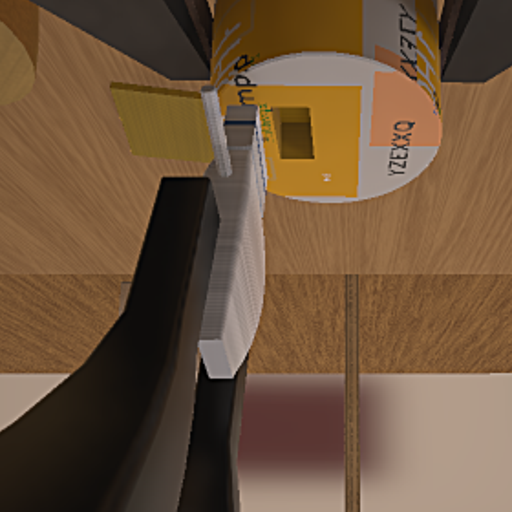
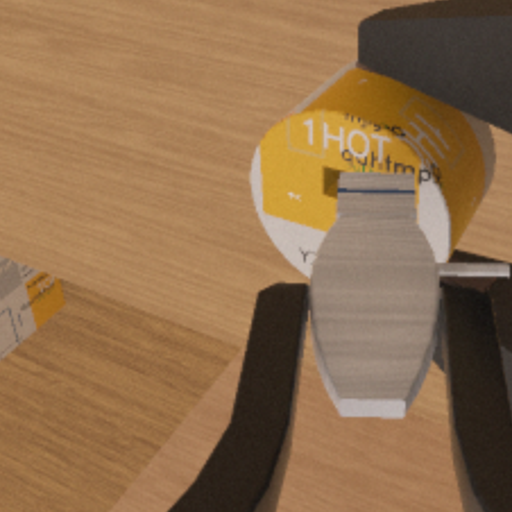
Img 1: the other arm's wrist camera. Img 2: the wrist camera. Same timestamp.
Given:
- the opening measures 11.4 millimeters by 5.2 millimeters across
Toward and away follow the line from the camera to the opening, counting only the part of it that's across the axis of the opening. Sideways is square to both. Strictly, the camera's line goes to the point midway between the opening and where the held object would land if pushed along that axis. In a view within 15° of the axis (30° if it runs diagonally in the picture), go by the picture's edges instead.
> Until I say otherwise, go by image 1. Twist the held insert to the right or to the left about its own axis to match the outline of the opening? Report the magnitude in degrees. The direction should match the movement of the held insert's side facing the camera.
0 degrees
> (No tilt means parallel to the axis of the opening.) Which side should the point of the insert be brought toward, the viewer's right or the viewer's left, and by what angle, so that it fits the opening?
The viewer's left, 3°
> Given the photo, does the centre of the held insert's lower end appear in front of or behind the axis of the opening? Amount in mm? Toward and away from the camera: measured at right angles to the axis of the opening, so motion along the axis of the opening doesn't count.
4.3 mm in front
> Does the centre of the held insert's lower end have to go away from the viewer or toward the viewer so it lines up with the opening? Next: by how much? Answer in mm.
4.3 mm away
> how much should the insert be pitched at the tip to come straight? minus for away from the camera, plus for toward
+24°
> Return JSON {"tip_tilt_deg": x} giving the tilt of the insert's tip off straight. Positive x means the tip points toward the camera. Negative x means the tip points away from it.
{"tip_tilt_deg": -24}
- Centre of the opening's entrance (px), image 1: (293, 134)
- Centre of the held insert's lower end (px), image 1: (248, 141)
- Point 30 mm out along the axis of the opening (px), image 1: (289, 336)
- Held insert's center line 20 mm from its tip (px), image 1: (233, 242)
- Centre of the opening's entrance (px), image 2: (357, 189)
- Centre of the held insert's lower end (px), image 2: (376, 183)
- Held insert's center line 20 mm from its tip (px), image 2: (374, 284)
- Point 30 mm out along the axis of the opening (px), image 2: (243, 323)
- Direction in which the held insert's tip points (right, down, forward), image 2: [0.02, -0.47, 0.88]
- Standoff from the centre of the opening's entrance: 4.7 mm
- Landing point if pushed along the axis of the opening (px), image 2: (390, 167)
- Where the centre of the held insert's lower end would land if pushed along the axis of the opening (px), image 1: (250, 109)
